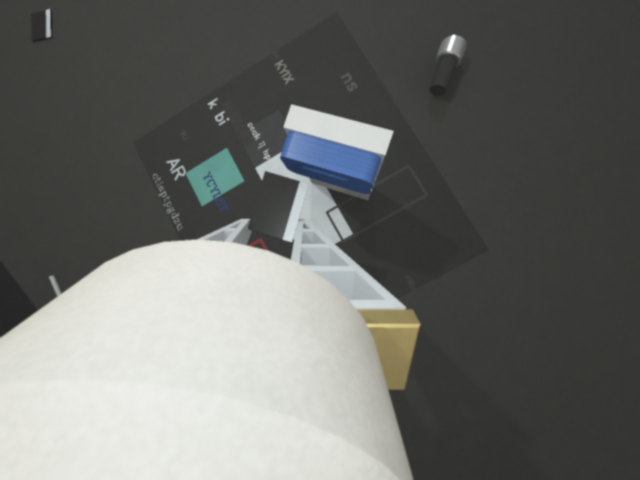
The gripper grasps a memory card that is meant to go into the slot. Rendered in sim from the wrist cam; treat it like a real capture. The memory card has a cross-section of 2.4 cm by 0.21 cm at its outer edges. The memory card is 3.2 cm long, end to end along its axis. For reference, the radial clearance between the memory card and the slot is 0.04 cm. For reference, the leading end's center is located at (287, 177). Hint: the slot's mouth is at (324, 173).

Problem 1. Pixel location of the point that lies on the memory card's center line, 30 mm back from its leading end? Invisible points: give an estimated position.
(270, 232)
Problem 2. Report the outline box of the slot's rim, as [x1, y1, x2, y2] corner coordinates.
[302, 166, 347, 180]
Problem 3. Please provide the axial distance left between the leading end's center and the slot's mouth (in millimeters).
8 mm
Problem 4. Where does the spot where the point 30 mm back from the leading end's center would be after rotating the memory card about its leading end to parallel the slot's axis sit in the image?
(268, 231)
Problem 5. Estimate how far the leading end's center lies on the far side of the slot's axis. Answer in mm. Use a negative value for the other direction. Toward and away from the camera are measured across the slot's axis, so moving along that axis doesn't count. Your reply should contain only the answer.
2
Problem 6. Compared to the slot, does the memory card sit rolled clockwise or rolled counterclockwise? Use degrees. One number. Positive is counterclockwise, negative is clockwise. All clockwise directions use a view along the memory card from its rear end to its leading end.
-9
